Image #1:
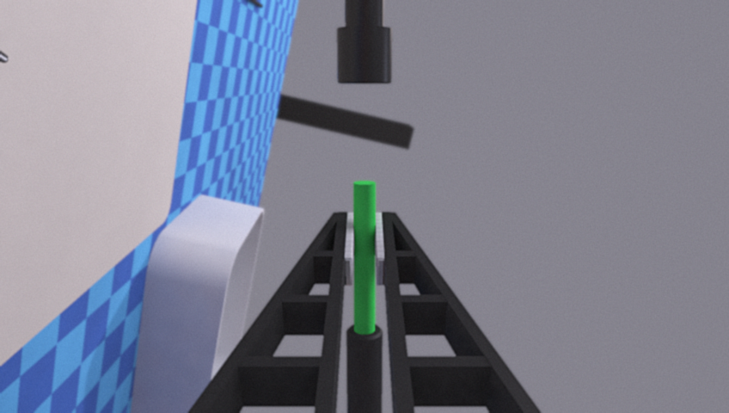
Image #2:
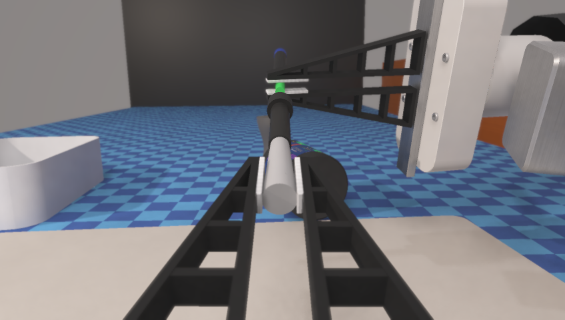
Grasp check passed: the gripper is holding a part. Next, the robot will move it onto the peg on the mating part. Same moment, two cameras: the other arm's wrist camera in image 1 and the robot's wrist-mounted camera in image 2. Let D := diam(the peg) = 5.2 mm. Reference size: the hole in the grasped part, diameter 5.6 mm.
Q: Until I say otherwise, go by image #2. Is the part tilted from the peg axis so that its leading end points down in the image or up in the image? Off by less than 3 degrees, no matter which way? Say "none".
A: none
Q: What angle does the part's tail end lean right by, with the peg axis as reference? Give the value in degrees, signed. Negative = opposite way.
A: 0
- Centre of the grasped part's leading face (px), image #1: (364, 83)
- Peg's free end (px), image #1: (364, 182)
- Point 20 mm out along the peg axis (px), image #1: (364, 94)
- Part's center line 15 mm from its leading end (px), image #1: (364, 12)
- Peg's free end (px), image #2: (280, 91)
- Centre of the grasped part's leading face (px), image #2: (280, 103)
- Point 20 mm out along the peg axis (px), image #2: (280, 102)
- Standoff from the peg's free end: 22 mm
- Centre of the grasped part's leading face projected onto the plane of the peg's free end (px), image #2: (280, 91)
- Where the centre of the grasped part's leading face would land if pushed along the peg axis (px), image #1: (364, 182)
